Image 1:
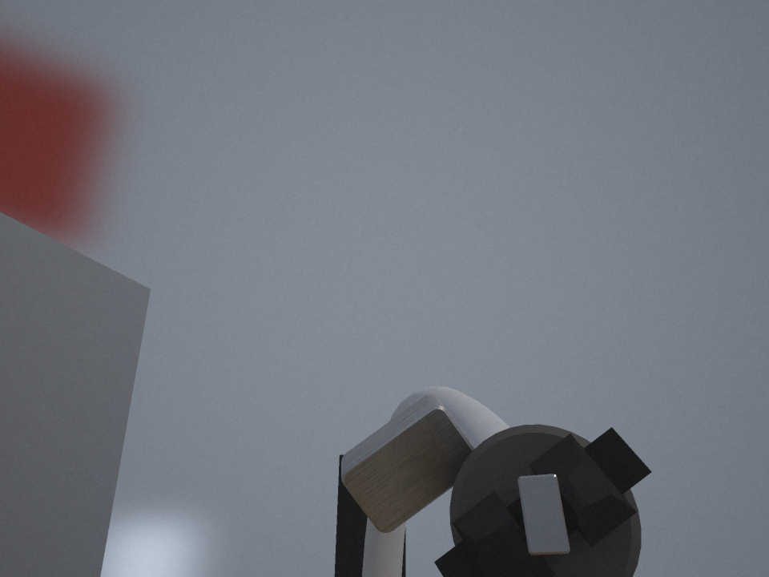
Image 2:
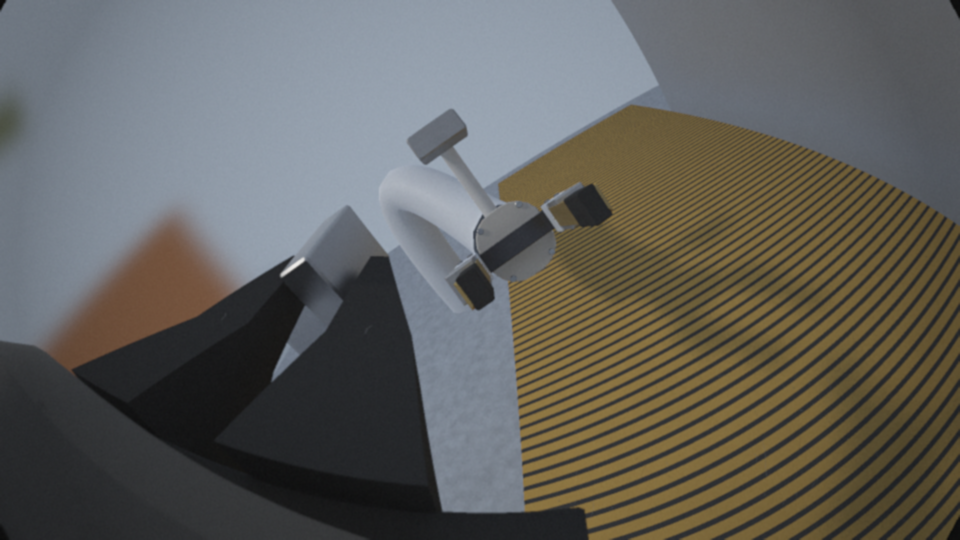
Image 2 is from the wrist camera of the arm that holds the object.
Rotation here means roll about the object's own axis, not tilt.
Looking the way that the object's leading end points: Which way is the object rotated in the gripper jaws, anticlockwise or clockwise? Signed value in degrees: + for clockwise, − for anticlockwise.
-31
